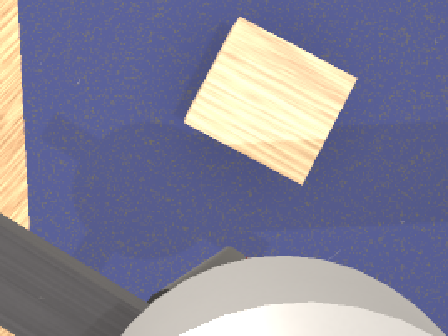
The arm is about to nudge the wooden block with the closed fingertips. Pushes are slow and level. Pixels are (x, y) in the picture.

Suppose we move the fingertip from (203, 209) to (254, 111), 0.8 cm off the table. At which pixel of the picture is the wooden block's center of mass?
(264, 99)

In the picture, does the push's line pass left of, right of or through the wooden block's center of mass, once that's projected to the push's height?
Through it

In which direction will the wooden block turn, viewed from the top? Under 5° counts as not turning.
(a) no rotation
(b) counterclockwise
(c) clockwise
a
